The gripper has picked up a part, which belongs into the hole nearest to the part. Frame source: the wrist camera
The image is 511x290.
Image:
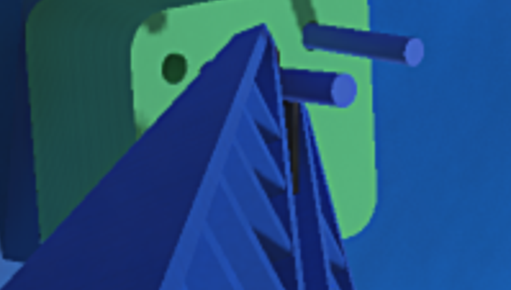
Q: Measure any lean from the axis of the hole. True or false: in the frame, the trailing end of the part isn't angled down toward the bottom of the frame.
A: True
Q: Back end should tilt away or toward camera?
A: away
